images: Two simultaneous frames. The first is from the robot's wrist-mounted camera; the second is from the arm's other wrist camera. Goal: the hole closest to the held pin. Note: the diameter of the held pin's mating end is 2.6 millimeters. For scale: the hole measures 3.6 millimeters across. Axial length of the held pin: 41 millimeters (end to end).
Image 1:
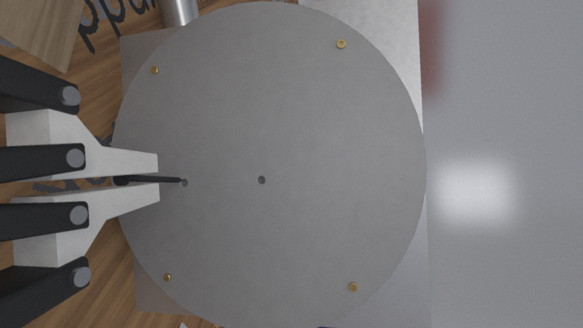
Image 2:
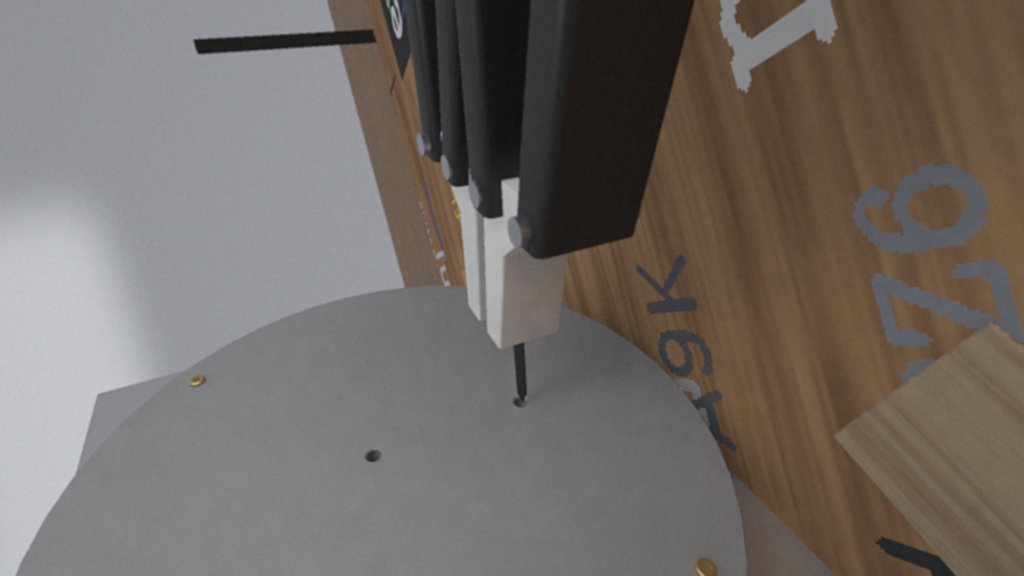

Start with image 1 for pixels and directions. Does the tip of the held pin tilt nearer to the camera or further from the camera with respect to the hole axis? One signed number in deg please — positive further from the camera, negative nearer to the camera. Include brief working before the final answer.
If it were straight, the held pin would be seen about 34° from end-on
It's seen about 28° from end-on
Its back end leans 34 - 28 = 6° nearer to the camera, so its tip points further from the camera
Answer: 6

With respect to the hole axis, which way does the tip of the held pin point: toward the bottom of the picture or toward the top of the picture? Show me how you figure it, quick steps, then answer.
Tip at (182, 180)
30 mm back along its center line: (141, 178)
If it were straight, that would be at (133, 187)
The difference has a component of 7.2 px toward the top of the picture
At about 2.72 px/mm, that's 7.2 / 2.72 = 2.6 mm
Its back end leans asin(2.6 / 30) = 5° that way, so its tip points toward the bottom of the picture
Answer: down

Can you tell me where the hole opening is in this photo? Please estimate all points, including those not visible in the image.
(183, 182)

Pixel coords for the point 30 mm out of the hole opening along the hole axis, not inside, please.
(135, 190)

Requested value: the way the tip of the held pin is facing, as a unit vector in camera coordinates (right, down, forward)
[0.13, 0.08, 0.99]

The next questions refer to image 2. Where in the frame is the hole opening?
(520, 401)

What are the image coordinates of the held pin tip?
(522, 401)

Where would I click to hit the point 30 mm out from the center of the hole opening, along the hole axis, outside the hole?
(521, 308)

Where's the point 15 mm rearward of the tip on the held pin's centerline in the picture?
(520, 363)

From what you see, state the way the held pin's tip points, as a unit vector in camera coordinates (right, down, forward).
[0.06, 0.75, 0.66]

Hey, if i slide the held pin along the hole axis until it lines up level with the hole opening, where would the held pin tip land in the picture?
(522, 405)

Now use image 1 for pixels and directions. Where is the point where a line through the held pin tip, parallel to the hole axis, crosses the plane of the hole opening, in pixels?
(183, 179)

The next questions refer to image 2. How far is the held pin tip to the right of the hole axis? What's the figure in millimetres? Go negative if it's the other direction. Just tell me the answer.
0.5
